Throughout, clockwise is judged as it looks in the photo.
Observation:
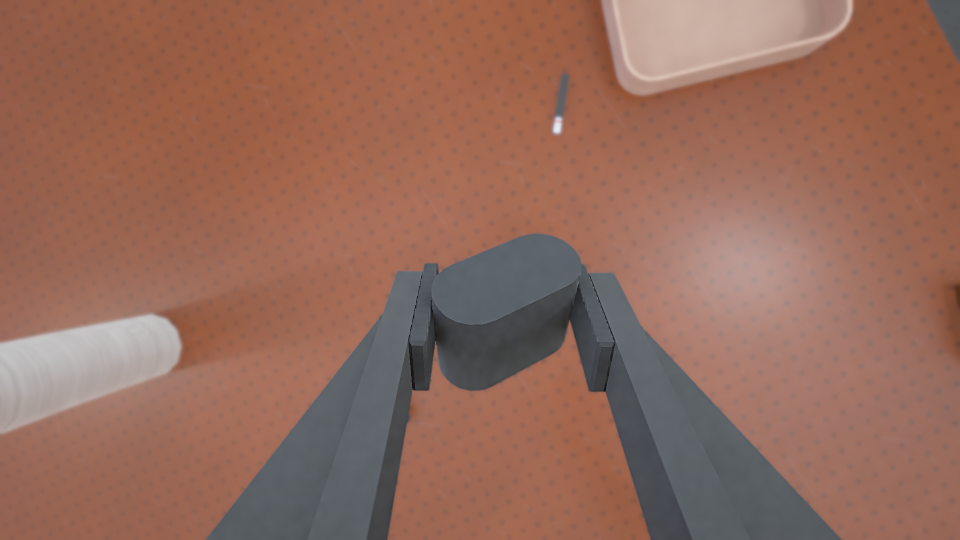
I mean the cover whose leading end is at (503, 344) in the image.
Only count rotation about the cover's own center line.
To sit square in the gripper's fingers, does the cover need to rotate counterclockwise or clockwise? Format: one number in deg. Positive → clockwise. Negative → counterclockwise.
+31
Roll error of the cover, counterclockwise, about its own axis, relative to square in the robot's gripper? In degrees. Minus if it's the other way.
+31
